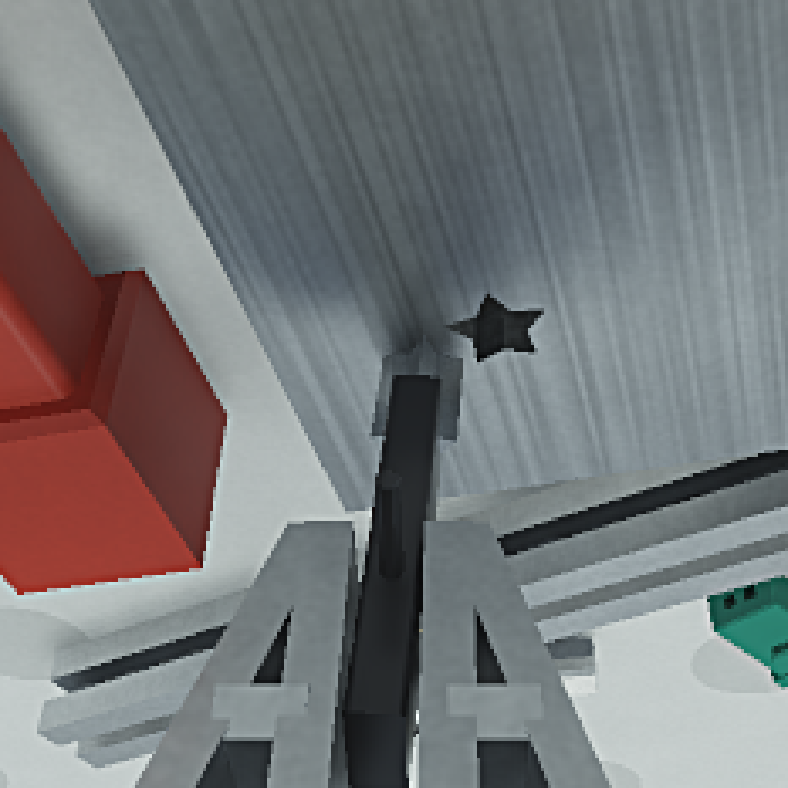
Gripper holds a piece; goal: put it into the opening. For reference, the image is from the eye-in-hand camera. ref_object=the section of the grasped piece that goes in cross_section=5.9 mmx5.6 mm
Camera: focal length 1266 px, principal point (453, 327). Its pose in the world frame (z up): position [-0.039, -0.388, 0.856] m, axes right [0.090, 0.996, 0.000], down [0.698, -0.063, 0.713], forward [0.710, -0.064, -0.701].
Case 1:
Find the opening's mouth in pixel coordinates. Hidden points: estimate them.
(498, 329)
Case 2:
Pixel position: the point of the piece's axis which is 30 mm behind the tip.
(380, 723)
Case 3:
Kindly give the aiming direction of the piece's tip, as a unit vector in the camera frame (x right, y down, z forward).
[0.06, -0.64, 0.76]
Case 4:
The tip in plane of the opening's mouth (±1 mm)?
yes
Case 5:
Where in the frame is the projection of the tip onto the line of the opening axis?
(498, 337)
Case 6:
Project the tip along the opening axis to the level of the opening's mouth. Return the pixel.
(424, 358)
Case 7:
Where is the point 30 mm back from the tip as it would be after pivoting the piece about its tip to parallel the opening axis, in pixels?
(415, 749)
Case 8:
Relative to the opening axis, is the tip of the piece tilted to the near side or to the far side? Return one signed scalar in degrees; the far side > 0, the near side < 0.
5
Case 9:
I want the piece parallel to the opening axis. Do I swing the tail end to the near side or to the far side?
far side
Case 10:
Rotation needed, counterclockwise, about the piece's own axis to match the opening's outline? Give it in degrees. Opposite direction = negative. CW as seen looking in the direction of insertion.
13
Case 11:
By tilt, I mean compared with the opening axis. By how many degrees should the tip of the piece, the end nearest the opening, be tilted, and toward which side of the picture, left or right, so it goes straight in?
4° to the left
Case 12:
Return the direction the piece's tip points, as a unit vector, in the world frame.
[0.10, 0.06, -0.99]
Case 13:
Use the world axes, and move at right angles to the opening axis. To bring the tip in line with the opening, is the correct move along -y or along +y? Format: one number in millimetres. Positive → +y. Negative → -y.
6
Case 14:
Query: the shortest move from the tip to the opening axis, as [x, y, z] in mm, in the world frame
[-2.5, 5.7, 0.0]
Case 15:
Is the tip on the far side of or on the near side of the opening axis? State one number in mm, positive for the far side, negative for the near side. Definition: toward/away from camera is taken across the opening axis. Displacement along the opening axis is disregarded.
3
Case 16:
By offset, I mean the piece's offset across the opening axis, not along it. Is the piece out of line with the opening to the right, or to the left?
left
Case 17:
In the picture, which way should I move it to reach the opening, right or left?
right
